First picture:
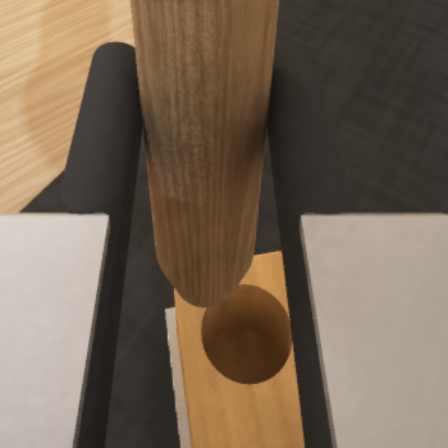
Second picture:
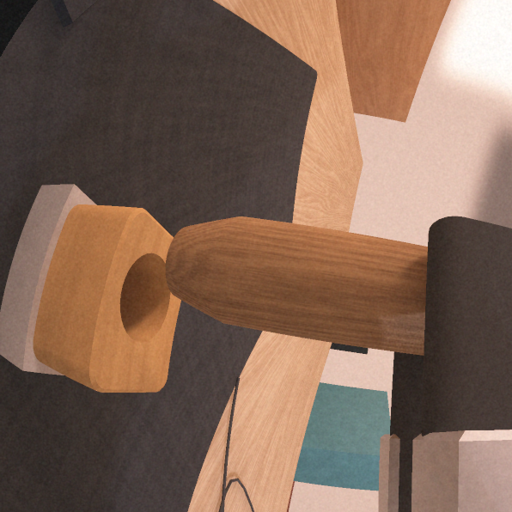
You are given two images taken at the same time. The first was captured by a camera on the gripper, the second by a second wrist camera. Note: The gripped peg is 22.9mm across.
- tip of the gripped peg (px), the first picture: [205, 273]
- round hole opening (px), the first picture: [246, 331]
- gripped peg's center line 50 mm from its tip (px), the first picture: [204, 143]
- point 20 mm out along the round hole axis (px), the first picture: [250, 293]
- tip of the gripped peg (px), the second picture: [185, 262]
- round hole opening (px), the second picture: [147, 298]
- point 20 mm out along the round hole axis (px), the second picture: [206, 310]
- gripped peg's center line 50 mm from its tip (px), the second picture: [398, 296]
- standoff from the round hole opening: 15.7 mm
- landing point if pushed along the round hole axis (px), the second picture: [138, 254]
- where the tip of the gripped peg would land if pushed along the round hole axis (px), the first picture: [205, 303]
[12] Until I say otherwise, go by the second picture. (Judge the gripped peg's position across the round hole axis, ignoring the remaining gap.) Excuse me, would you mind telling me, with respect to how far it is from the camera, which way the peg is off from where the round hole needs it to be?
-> Too near the camera
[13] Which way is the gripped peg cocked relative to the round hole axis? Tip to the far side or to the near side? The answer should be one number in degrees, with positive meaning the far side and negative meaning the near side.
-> 0
